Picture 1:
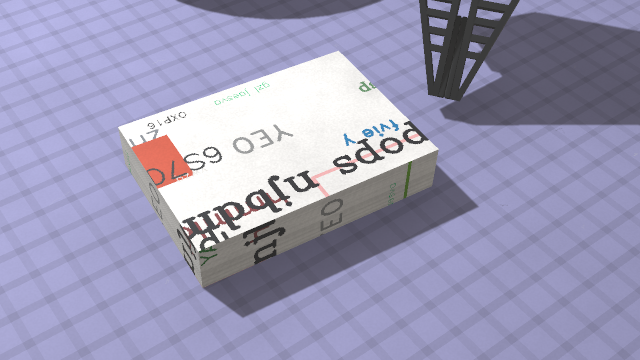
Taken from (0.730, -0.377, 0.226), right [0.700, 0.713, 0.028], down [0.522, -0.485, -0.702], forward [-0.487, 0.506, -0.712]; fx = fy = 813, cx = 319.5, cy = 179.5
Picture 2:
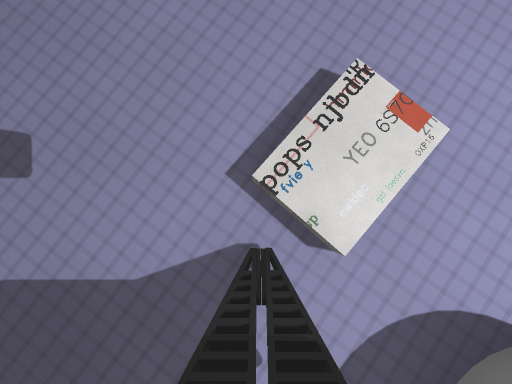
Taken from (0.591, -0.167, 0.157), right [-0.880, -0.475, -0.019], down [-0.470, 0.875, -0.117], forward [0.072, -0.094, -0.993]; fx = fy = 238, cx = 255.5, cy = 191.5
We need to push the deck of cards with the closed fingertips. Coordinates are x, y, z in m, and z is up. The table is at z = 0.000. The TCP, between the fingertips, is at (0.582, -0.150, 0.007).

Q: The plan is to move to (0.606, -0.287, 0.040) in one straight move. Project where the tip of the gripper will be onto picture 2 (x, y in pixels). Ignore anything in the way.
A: (341, 10)

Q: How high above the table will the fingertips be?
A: 0.040 m

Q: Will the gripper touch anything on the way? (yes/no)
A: yes

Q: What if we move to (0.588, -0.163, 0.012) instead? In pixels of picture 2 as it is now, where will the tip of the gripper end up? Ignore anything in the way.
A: (262, 227)

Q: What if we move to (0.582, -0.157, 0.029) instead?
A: (267, 243)

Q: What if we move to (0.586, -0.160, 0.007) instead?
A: (263, 233)

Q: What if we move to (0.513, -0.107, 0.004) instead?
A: (329, 373)
